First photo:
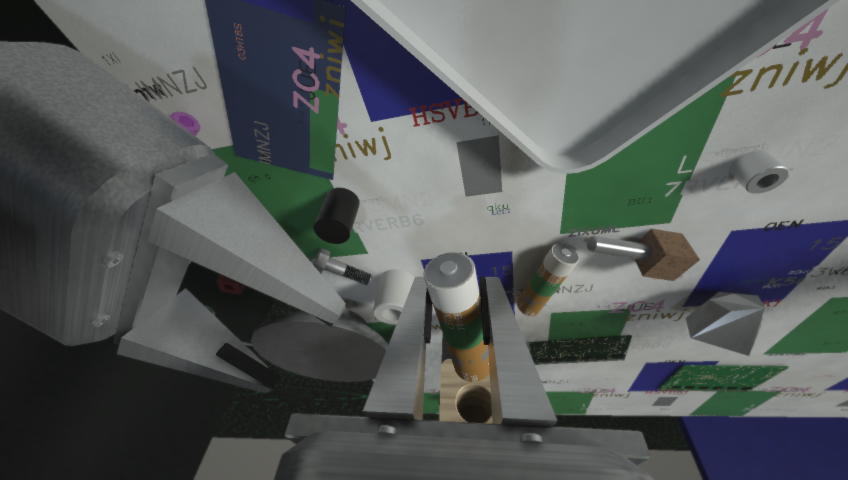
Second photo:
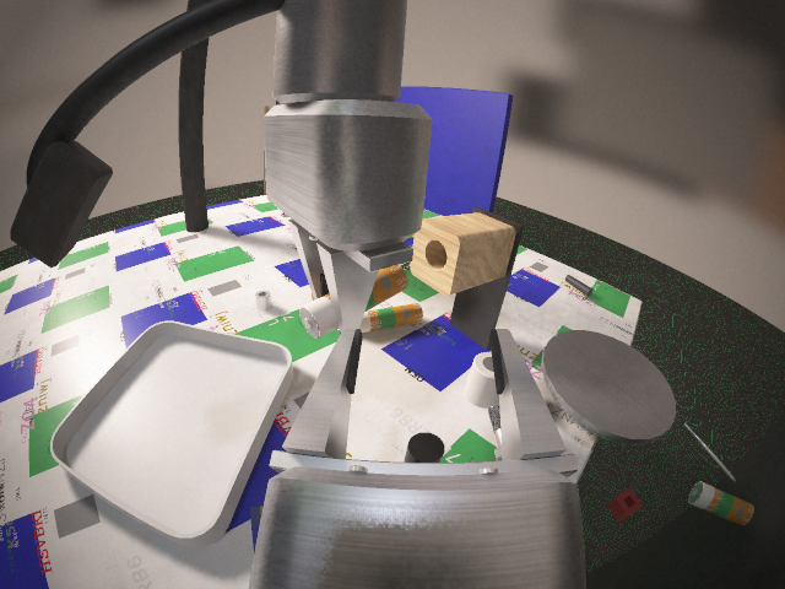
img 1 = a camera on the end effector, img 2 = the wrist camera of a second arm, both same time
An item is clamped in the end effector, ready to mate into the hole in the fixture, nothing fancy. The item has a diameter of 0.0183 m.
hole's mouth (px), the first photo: x=474, y=403
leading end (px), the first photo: x=472, y=363
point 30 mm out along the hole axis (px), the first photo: x=477, y=382
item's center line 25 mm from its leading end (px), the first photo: x=465, y=333
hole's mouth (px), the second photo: x=435, y=255
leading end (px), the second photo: x=397, y=276
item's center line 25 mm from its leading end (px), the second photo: x=367, y=292
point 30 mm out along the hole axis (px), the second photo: x=400, y=263
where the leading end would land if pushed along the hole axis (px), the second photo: x=435, y=267
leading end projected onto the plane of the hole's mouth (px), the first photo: x=470, y=387

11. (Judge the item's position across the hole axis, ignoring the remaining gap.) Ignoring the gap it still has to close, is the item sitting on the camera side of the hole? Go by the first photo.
No

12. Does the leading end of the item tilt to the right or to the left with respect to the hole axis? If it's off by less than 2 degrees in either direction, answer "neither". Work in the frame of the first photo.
right

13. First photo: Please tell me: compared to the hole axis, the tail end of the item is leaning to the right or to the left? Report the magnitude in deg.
10 degrees left

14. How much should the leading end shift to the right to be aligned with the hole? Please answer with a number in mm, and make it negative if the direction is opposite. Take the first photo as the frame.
3.0

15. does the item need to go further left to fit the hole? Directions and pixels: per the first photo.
no

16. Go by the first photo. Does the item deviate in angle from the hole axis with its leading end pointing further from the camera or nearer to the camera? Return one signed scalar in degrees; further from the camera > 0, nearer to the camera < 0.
-5

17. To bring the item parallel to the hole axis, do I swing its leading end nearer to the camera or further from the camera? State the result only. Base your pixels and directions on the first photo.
further

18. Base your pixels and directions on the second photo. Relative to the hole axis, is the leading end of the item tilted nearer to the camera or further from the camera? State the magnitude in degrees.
5 degrees further

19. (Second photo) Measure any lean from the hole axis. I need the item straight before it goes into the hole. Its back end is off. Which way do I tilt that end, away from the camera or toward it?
Away from the camera.
